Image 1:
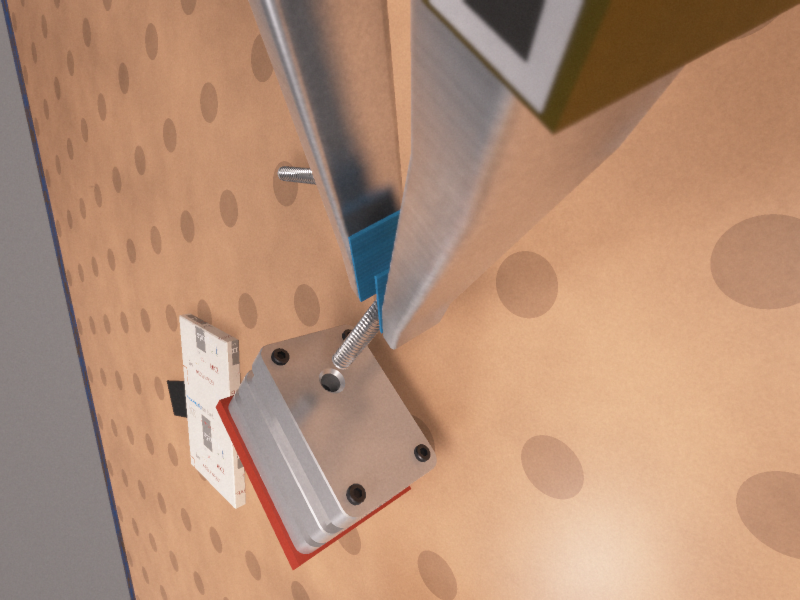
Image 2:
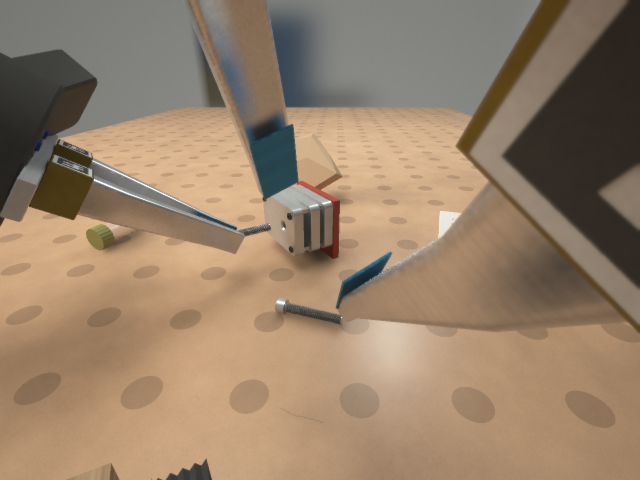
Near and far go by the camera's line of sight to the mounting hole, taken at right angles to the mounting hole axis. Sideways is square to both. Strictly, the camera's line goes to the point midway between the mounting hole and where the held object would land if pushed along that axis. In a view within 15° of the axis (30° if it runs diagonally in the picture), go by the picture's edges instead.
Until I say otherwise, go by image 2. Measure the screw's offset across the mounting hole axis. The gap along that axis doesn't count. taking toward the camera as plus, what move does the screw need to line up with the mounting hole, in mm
-1.7 mm

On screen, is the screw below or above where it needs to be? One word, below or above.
above
